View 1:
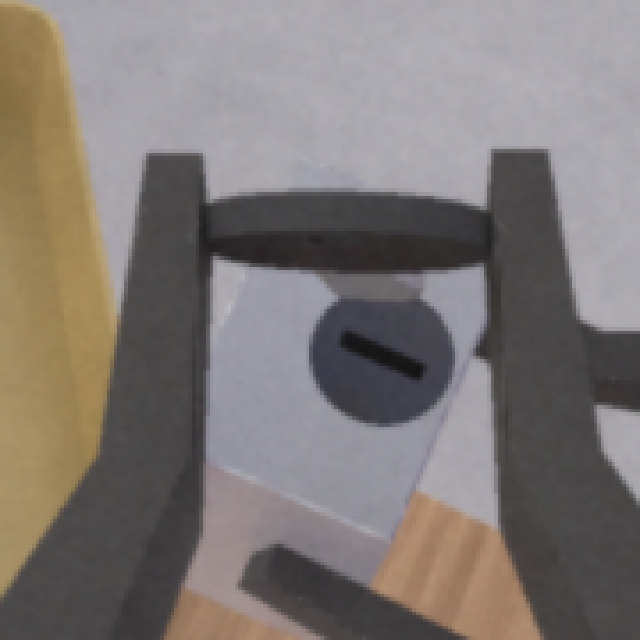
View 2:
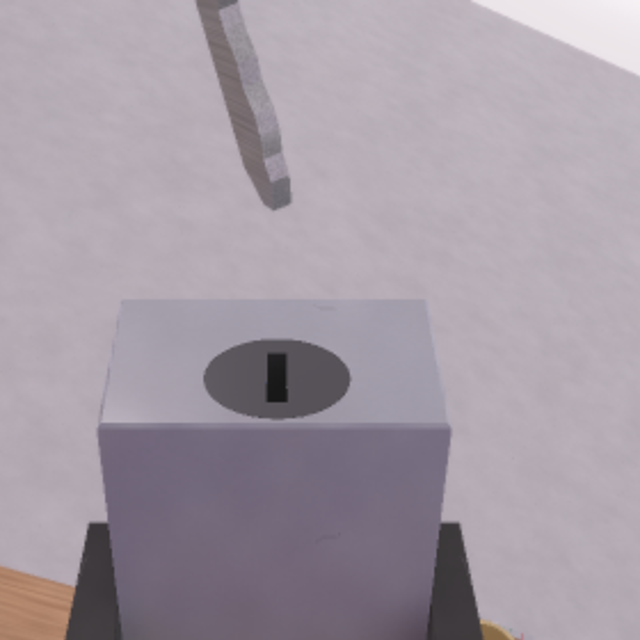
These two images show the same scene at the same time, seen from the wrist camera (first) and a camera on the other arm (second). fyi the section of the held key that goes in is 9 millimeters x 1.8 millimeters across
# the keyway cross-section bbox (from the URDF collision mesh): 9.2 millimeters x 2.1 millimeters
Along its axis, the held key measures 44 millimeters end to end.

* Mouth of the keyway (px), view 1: [382, 355]
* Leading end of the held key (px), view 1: [389, 291]
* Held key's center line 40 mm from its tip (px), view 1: [336, 219]
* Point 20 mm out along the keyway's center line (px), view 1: [404, 288]
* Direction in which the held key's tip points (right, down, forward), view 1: [0.11, 0.11, 0.99]
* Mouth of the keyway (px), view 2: [277, 377]
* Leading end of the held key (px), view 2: [277, 204]
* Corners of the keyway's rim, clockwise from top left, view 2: [267, 353], [286, 353], [287, 402], [266, 402]
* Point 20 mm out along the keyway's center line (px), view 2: [277, 185]
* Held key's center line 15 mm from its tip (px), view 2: [229, 33]
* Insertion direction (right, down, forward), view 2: [0.00, 0.73, 0.69]
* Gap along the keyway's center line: 17.7 mm
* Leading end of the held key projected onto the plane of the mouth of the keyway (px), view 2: [277, 370]
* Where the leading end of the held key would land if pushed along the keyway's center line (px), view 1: [370, 350]
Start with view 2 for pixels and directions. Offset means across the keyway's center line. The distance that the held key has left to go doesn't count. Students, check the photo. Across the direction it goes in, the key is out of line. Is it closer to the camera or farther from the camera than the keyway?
Farther
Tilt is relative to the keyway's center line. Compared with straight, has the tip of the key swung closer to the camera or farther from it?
closer
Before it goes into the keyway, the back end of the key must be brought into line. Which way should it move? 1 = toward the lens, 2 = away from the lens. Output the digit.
1
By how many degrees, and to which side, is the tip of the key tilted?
16° to the right
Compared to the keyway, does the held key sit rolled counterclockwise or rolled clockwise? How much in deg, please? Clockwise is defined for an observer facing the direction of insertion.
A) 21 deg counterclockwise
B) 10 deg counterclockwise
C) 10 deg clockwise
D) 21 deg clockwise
A
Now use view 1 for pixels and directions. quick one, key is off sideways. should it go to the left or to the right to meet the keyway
to the right
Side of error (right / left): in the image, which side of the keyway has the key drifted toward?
Left
